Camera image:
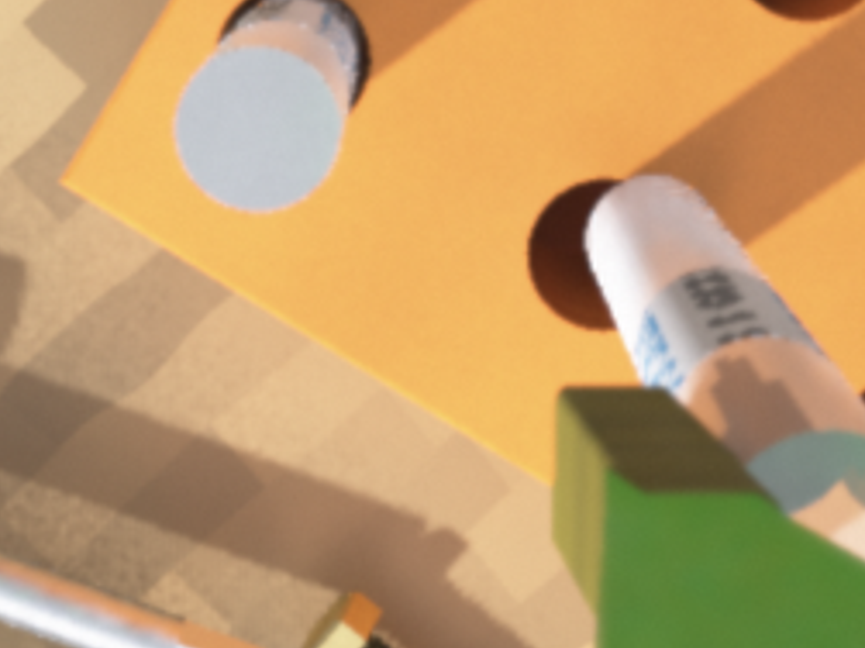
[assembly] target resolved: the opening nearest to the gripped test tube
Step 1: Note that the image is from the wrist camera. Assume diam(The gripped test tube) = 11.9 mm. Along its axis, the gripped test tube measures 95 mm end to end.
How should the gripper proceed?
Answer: Move the gripped test tube 4.2 mm left and 1.7 mm toward the bottom of the picture. Then push it straight in.
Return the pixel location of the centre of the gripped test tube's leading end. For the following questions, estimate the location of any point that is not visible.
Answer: (651,237)
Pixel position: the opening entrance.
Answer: (604,255)
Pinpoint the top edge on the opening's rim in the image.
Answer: (606,177)
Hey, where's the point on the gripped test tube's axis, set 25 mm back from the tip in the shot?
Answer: (681,289)
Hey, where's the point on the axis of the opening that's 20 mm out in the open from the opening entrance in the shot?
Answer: (622,295)
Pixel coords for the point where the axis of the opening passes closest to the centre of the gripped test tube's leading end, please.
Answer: (604,255)
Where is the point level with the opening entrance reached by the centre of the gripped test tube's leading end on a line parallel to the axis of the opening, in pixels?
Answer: (651,237)
